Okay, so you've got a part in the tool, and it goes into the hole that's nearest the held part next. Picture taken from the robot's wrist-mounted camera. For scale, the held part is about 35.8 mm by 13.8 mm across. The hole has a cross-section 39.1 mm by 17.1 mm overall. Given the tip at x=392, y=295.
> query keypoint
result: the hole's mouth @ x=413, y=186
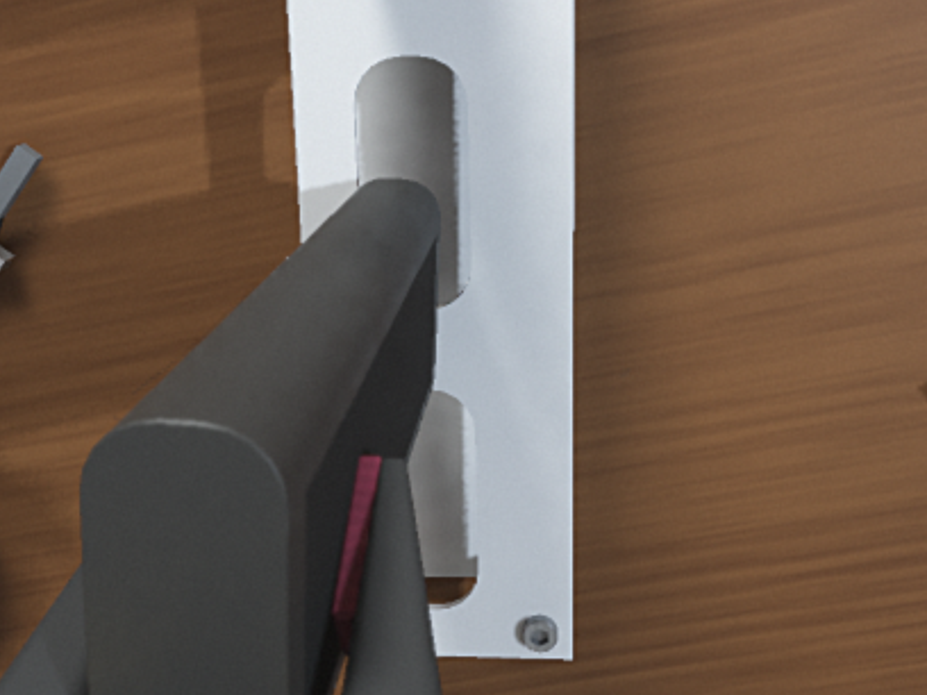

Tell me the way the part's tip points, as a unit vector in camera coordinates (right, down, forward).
[0.07, -0.23, 0.97]
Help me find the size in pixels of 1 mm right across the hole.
6.6
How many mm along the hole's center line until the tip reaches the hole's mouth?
Unclear when looking along the axis: about 0 to 15 mm. A side view would help.
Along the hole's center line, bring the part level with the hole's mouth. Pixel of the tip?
x=397, y=286
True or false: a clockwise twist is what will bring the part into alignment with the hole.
False
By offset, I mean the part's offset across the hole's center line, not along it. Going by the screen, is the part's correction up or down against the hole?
The correction is up on the screen.
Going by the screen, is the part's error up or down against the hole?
The error is down on the screen.
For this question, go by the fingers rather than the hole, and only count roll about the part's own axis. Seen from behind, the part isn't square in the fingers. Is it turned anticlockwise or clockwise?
clockwise
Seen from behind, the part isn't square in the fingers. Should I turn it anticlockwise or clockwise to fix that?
anticlockwise
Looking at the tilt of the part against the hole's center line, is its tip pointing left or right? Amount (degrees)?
0.0°
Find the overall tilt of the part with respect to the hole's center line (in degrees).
0.0°
